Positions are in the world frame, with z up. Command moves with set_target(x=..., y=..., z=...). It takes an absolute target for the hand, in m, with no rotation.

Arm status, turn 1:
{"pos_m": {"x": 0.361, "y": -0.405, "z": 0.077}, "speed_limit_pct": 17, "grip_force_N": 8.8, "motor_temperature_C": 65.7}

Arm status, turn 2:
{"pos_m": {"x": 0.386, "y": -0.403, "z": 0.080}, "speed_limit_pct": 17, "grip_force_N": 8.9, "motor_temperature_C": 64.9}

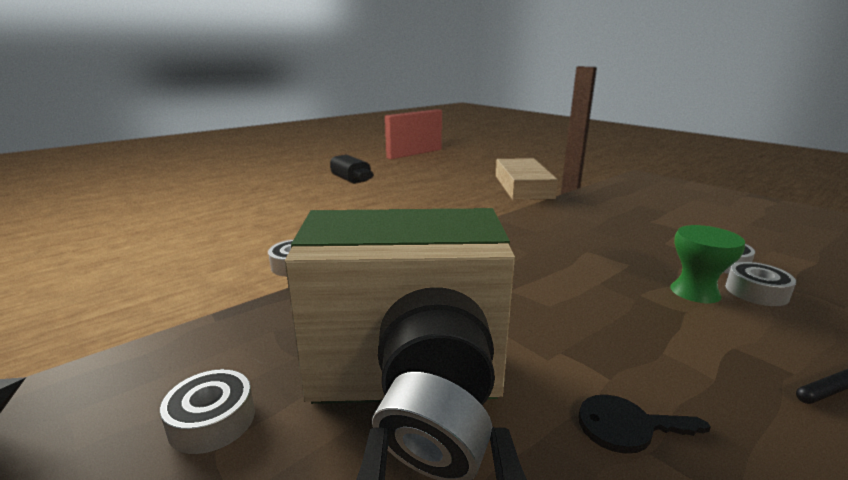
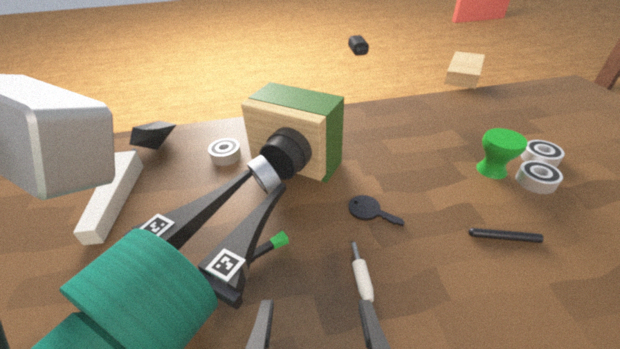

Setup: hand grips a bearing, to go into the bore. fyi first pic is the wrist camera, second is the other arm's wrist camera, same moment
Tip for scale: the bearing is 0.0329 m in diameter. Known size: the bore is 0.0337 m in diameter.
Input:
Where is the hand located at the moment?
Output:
{"x": 0.386, "y": -0.403, "z": 0.080}

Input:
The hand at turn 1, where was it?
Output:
{"x": 0.361, "y": -0.405, "z": 0.077}
